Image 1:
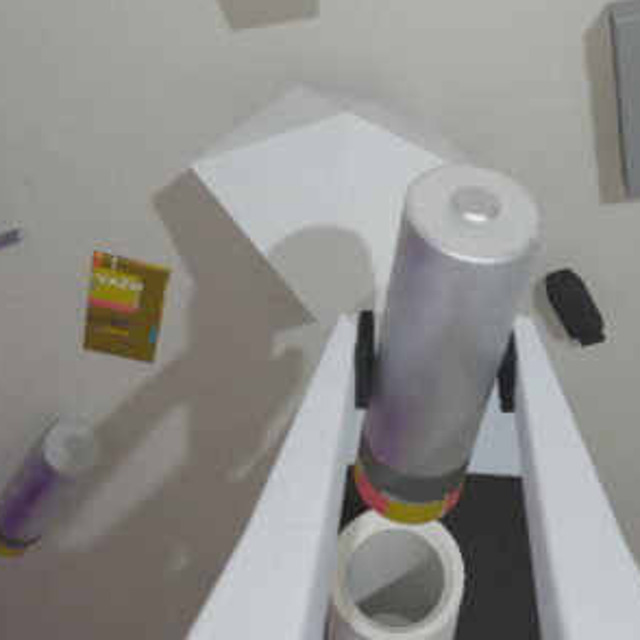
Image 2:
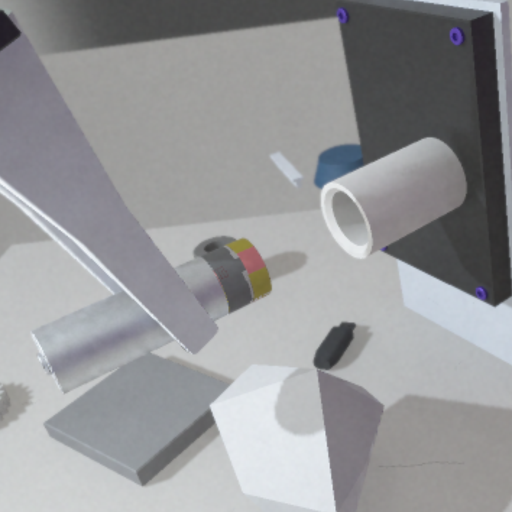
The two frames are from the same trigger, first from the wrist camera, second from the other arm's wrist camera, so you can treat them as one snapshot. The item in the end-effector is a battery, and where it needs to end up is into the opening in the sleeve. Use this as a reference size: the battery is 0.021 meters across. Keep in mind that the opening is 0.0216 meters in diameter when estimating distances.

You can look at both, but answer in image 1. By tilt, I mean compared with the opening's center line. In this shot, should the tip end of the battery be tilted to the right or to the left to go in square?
It should be tilted to the right.
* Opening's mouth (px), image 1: [396, 571]
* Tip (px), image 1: [407, 473]
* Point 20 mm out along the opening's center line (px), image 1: [401, 522]
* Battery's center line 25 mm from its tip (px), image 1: [427, 394]
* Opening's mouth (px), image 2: [345, 221]
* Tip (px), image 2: [256, 266]
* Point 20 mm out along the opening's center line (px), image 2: [300, 244]
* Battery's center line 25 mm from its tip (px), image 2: [187, 297]
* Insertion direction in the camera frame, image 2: [0.74, -0.44, 0.51]
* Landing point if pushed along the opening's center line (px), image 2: [345, 221]
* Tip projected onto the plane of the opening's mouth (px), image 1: [397, 570]
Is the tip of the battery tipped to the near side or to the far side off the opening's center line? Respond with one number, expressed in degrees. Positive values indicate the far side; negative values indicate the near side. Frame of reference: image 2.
-4
